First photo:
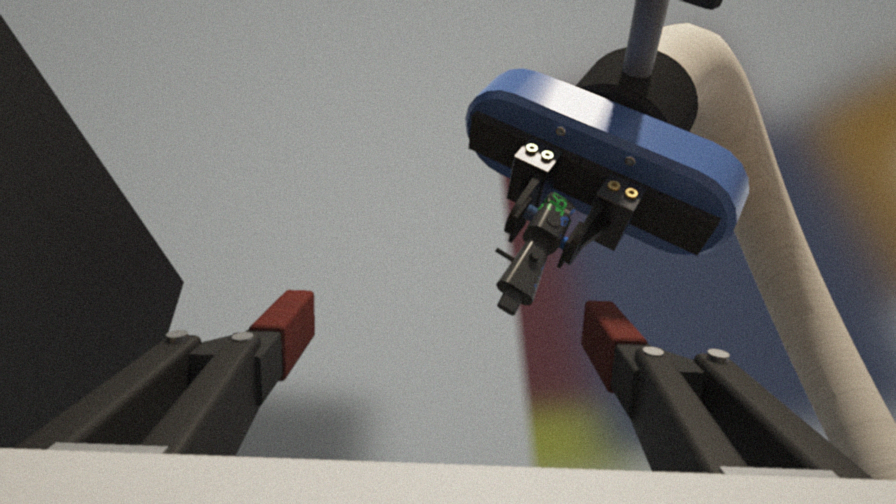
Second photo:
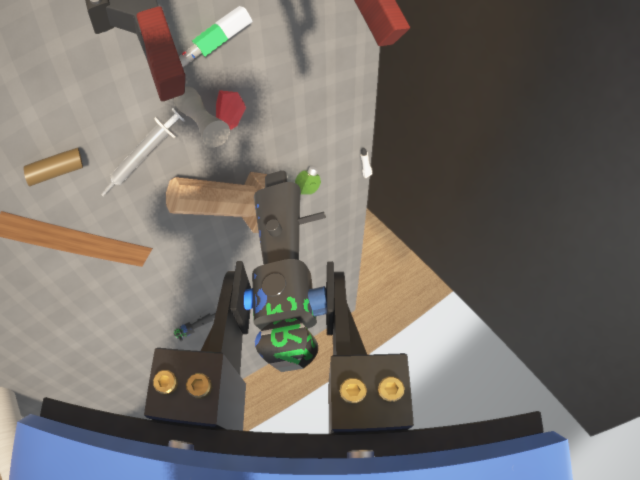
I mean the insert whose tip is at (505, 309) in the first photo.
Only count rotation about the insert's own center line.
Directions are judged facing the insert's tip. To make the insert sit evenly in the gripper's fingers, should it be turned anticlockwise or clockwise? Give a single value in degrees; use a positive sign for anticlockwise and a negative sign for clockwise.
14.8

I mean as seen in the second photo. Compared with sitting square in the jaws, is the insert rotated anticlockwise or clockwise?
Anticlockwise

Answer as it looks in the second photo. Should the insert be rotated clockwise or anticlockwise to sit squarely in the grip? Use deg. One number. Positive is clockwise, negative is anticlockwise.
14.8

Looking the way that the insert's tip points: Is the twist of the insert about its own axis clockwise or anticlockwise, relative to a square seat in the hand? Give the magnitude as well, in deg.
Anticlockwise, 14.8 deg
